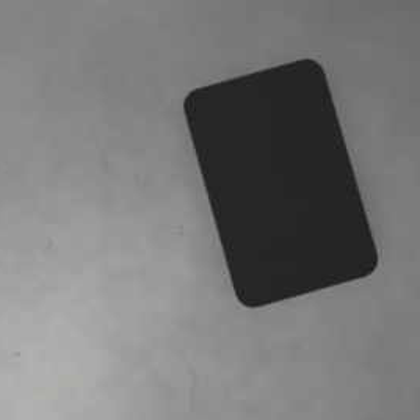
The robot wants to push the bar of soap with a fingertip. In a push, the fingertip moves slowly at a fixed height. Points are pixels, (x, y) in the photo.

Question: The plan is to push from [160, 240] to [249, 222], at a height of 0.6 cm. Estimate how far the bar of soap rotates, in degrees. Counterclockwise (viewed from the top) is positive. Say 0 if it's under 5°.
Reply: 11
